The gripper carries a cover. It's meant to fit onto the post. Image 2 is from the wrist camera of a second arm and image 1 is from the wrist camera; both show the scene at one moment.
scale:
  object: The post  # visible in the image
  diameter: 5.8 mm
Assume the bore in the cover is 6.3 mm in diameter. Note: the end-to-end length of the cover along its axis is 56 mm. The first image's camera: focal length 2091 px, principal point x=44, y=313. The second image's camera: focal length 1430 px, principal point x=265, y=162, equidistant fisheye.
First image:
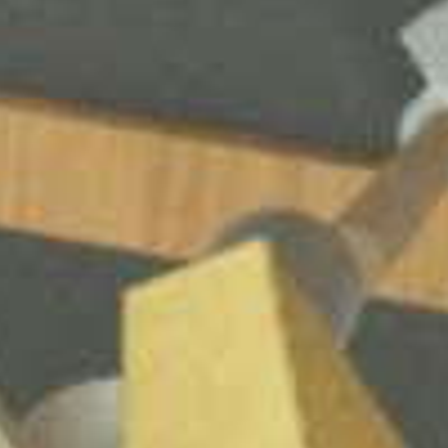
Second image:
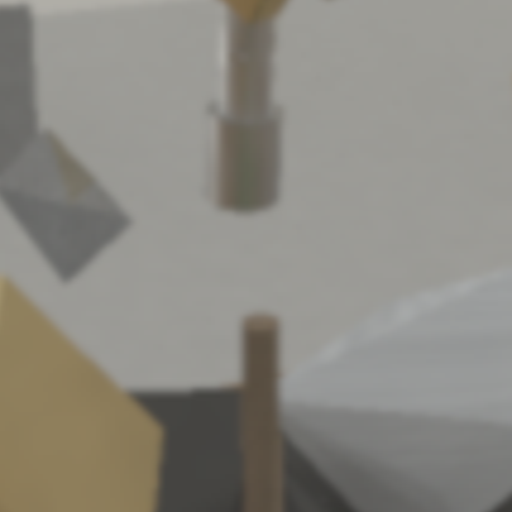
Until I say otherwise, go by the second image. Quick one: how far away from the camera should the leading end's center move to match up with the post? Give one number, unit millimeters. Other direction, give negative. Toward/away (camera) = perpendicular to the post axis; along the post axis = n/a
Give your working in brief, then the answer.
The second image: leading end at x=242, y=197, post at x=260, y=321
The first image: leading end at x=283, y=284, post at x=347, y=263
Let g be the gap along the axis, d the offset away from the second image's camera, and s the offset to the right in the second image
s ≈ -2.4 mm
In the second image it looks 17.6 mm out along the axis: 0.91 g + 0.41 d = 17.6
In the first image it looks 3.7 mm out along the axis: 0.28 g - 0.96 d - 0.02 s = 3.7
Solving: g = 18.6 mm, d = 1.6 mm
=> -1.6
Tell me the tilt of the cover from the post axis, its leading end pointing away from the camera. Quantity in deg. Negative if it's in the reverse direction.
4
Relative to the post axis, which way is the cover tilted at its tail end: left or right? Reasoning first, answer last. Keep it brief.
Leading end at x=242, y=197
20 mm back along its center line: x=246, y=64
If it were straight, that would be at x=240, y=61
The difference has a component of 6.5 px right
At about 7.26 px/mm, that's 6.5 / 7.26 = 0.9 mm
Its tail end leans asin(0.9 / 20) = 3° that way, so its leading end points left
=> right
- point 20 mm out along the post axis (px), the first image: x=293, y=330
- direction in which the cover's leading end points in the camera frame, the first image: [0.31, -0.33, 0.89]
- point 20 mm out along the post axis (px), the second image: x=259, y=191
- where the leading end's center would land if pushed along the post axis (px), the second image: x=244, y=317
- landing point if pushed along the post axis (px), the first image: x=335, y=226
